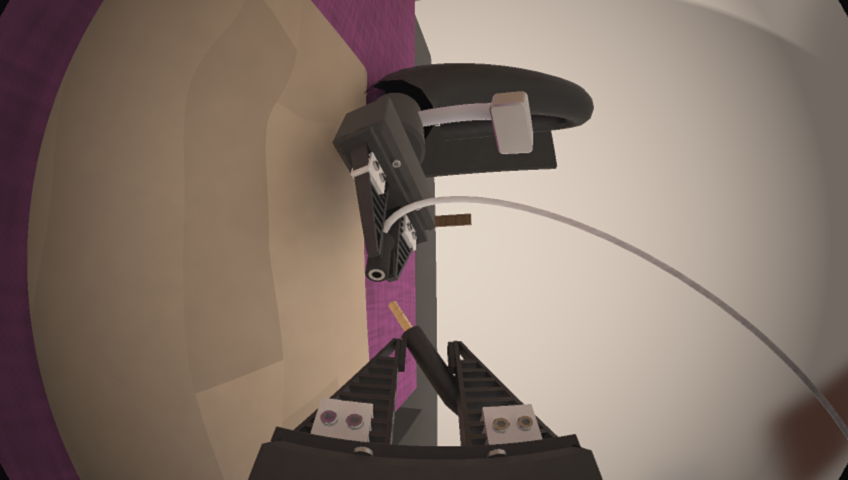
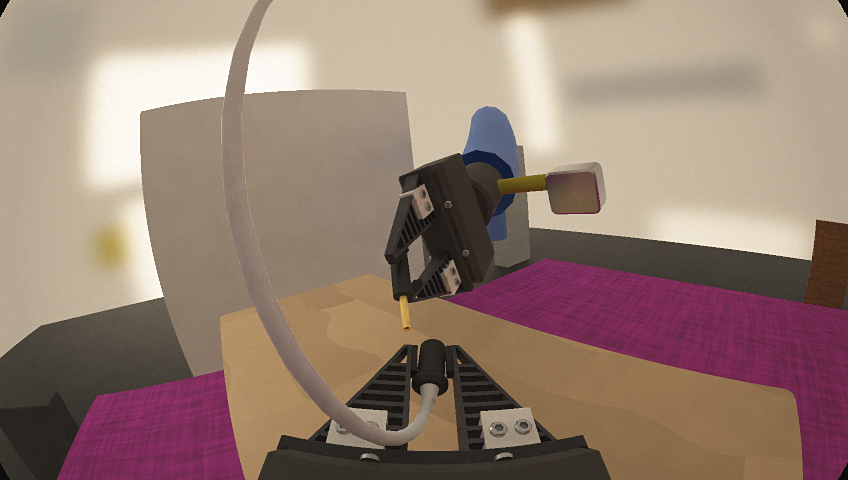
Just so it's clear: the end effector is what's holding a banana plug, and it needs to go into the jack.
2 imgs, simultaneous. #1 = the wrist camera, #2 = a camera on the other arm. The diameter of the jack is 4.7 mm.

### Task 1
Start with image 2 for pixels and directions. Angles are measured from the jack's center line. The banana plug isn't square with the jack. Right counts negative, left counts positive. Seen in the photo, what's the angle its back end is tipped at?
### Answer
15°
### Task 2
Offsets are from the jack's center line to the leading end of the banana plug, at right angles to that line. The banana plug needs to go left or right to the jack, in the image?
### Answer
Right
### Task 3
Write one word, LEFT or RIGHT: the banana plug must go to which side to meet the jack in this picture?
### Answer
RIGHT
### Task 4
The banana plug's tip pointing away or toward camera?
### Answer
away
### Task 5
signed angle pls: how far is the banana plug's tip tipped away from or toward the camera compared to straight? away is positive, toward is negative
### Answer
+26°
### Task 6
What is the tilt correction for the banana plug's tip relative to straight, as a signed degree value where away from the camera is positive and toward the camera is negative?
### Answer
-26°
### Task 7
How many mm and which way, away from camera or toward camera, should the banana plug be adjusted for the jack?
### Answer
1.5 mm away from the camera.
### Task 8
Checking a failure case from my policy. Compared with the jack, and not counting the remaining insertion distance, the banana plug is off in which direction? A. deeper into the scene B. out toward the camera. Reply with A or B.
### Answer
B
